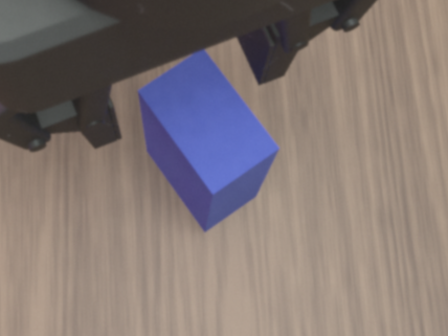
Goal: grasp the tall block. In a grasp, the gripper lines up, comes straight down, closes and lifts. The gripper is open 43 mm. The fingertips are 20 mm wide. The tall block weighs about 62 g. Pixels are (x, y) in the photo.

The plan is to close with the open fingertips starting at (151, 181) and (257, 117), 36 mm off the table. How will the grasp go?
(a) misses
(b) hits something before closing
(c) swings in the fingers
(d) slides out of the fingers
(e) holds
e
